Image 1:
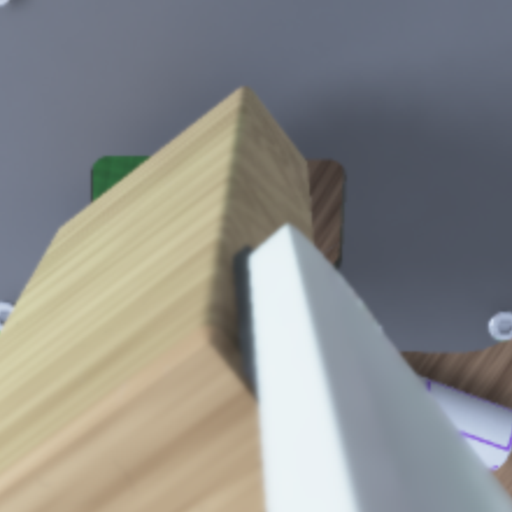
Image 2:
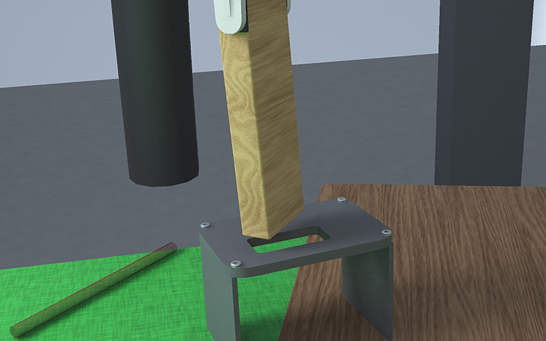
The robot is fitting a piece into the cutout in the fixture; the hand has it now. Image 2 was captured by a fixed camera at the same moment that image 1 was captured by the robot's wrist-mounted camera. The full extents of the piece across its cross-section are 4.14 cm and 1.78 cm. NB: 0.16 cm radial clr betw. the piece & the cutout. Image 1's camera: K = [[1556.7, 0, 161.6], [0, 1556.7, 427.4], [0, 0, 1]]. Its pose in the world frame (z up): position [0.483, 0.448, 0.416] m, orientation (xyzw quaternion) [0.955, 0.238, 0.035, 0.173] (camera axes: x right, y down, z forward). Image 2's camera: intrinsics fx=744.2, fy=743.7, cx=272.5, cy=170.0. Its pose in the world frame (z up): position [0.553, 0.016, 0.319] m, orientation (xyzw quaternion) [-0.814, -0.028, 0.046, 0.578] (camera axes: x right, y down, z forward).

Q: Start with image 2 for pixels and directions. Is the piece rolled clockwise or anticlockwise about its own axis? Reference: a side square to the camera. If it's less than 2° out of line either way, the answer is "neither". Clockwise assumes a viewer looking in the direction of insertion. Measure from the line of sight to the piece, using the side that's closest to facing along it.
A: Clockwise
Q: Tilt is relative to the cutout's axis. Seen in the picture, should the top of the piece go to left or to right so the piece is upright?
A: right
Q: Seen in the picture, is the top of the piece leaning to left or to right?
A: left
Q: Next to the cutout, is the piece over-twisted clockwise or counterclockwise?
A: counterclockwise
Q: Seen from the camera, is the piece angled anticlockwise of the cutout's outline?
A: Yes
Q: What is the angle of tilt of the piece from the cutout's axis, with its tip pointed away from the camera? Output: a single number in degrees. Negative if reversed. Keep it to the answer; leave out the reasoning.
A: 1
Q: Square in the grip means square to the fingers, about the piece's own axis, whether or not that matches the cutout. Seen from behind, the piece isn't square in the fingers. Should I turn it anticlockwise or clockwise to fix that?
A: anticlockwise
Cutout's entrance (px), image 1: (217,216)
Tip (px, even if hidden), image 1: (181,199)
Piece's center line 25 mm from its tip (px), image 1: (171,233)
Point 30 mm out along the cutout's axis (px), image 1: (220,258)
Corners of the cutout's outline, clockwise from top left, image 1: (90,155), (347,159), (340,276), (91,272)
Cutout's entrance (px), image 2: (288,238)
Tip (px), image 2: (274,223)
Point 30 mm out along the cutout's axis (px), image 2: (286,189)
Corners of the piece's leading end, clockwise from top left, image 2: (244,236), (279,208), (302,211), (269,240)
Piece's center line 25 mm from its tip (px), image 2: (270,182)
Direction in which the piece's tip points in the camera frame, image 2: [0.09, 0.93, 0.35]
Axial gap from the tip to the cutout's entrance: 8.8 mm
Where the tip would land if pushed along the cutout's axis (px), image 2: (275,237)
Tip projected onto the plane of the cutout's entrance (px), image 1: (181,188)
